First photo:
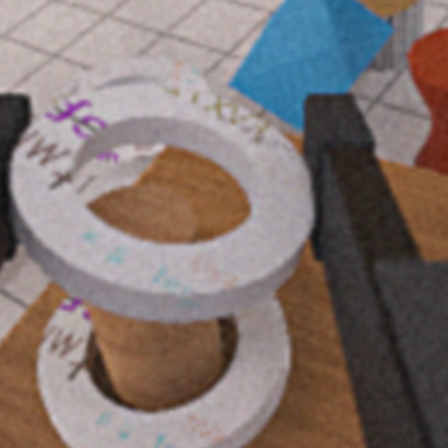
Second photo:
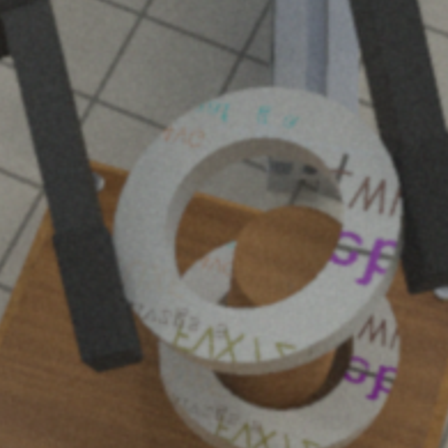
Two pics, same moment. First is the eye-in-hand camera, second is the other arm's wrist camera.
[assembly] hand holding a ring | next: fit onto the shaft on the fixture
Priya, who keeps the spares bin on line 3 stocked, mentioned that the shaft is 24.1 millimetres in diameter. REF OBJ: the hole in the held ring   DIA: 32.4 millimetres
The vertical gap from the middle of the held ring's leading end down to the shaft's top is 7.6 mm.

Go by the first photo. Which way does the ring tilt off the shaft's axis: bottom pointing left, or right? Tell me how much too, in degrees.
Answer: 17° left

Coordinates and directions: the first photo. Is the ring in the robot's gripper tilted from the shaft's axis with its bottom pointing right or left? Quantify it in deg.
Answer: 17° left
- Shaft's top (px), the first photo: (129, 230)
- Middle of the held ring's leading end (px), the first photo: (161, 203)
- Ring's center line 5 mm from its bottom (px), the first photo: (165, 182)
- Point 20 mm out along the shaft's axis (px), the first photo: (106, 149)
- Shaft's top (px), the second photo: (296, 261)
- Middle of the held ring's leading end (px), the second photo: (259, 238)
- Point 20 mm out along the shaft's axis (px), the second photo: (309, 201)
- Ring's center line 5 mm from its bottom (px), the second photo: (254, 226)
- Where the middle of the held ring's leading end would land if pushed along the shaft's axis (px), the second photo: (256, 260)
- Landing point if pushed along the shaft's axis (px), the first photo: (169, 233)
